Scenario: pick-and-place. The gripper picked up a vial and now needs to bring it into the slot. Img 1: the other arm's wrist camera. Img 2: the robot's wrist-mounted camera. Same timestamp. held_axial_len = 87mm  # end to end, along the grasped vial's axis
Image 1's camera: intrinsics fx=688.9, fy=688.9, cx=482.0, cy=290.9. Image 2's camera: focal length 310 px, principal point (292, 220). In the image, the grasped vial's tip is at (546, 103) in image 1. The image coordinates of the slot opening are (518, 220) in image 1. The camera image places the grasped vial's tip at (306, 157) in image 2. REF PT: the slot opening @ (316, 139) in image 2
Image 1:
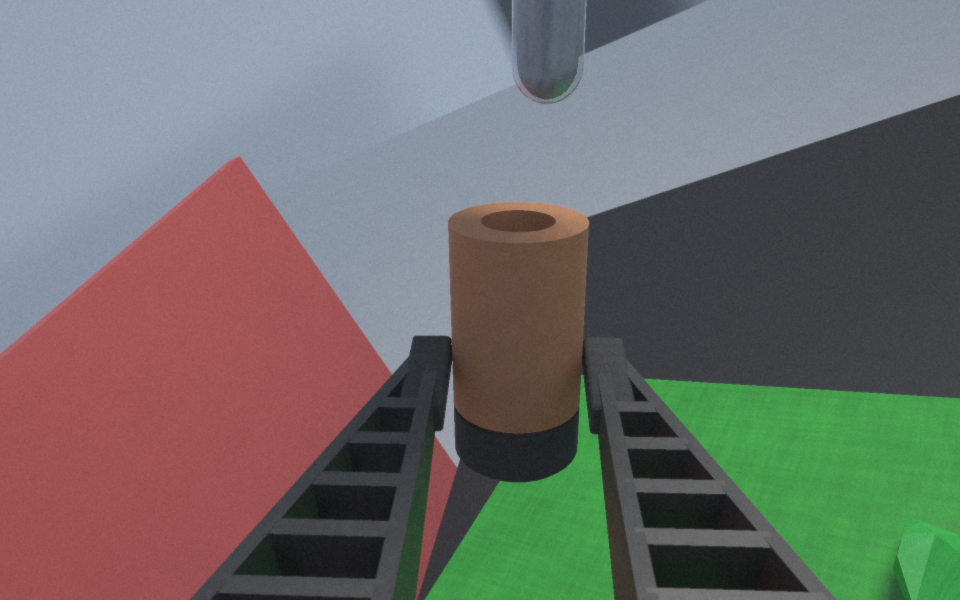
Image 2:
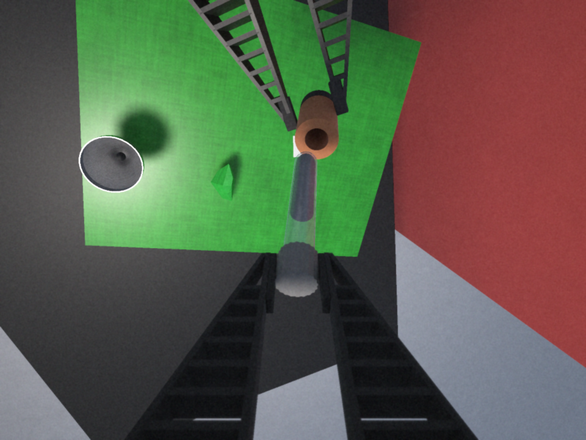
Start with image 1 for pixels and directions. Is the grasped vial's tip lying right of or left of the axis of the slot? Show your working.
Tip at (546, 103), slot at (518, 220)
Gap along the axis ≈ 22.4 mm
Pushed straight in, it lands at (543, 223)
Its miss has a component of 25.7 px right
Scale that way ≈ 5.19 px/mm
Offset = 25.7 / 5.19 = 5.0 mm
Answer: right
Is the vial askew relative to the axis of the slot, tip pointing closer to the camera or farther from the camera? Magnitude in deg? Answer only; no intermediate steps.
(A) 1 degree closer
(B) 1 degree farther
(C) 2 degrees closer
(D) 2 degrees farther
C
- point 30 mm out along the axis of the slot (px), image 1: (519, 58)
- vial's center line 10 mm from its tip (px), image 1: (548, 44)
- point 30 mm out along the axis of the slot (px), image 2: (315, 164)
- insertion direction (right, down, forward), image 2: [0.09, -0.64, 0.76]
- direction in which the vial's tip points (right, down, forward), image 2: [0.07, -0.67, 0.74]
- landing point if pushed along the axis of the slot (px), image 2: (308, 139)
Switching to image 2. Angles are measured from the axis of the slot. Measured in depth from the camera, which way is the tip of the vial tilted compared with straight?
Toward the camera
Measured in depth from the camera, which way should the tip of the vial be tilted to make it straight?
Away from the camera
